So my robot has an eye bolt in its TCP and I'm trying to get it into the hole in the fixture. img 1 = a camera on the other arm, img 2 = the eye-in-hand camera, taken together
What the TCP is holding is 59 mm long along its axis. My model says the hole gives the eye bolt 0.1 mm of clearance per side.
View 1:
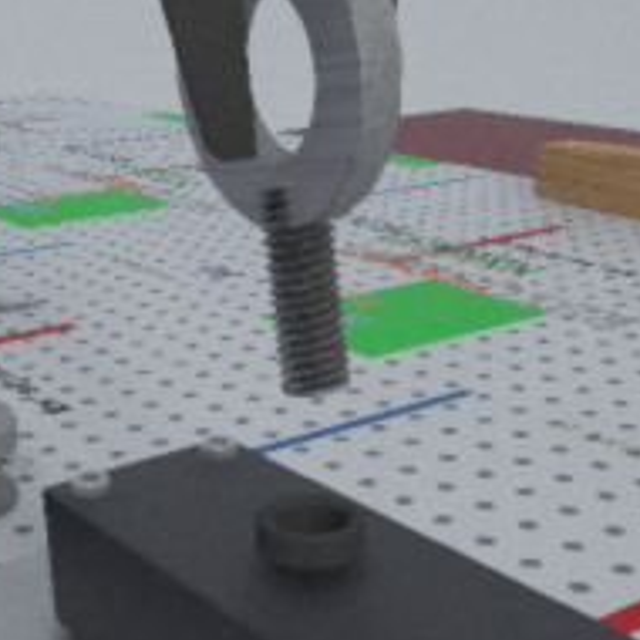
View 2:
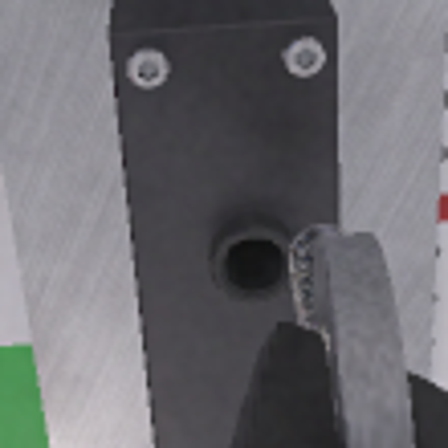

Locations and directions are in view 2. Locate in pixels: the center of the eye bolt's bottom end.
[321, 253]
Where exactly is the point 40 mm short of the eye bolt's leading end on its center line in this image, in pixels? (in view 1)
[279, 72]
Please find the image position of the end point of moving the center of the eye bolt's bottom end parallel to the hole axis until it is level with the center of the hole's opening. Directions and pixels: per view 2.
[308, 209]
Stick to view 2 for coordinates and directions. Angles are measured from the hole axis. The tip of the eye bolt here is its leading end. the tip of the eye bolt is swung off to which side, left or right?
right
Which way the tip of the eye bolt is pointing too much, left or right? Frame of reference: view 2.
It points too much to the right.
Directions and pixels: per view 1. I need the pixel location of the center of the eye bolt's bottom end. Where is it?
[316, 387]
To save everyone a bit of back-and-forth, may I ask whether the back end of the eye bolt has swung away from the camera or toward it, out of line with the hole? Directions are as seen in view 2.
Toward
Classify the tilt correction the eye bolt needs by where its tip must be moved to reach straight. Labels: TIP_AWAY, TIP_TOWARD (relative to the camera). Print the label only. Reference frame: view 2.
TIP_TOWARD
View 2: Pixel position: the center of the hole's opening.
[255, 267]
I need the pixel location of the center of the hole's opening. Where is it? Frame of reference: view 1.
[310, 514]
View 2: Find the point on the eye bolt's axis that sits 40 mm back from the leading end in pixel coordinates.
[357, 408]
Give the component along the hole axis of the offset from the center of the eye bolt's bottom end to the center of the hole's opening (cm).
1.31 cm
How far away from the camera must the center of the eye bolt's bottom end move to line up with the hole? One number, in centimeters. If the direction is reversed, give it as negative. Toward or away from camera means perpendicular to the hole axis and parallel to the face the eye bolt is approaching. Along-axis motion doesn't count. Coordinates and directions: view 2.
+0.83
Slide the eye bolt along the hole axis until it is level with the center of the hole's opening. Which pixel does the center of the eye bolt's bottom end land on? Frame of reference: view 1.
[314, 475]
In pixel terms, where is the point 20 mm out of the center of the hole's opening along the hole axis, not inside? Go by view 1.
[313, 370]
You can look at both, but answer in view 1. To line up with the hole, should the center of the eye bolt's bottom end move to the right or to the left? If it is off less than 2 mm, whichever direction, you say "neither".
neither
